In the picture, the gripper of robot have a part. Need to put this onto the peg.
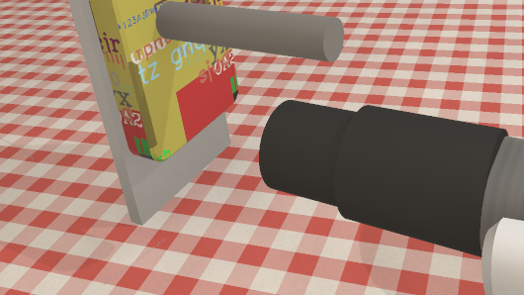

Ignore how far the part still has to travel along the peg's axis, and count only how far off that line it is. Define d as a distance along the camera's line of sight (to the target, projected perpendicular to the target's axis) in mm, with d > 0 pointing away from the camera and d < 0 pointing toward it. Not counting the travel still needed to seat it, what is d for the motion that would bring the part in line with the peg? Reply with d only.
15.8
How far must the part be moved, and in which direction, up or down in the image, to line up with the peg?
24.3 mm up
